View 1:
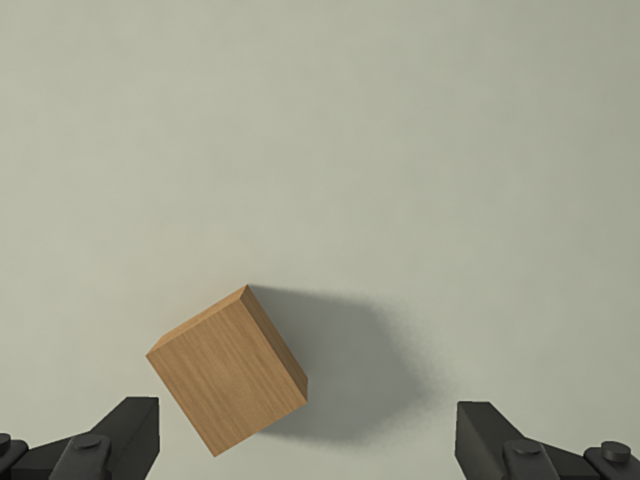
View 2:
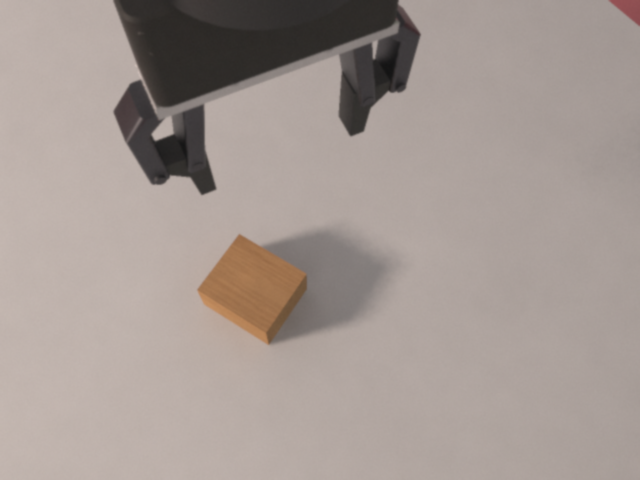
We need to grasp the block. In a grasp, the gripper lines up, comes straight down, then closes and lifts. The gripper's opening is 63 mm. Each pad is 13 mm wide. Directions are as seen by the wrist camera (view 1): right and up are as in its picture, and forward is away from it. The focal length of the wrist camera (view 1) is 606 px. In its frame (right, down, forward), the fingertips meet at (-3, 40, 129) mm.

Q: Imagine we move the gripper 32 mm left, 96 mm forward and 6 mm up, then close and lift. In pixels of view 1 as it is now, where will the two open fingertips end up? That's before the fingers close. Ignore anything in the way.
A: (140, 330) and (311, 333)

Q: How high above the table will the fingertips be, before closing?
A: 9 mm

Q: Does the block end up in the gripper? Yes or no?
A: Yes
